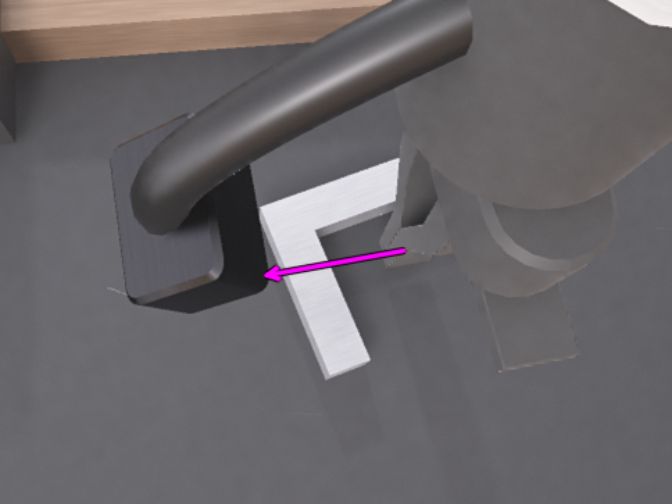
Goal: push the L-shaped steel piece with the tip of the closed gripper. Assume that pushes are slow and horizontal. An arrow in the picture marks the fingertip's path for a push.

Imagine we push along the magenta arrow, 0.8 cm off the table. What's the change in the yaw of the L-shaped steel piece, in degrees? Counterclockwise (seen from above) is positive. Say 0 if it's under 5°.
-13
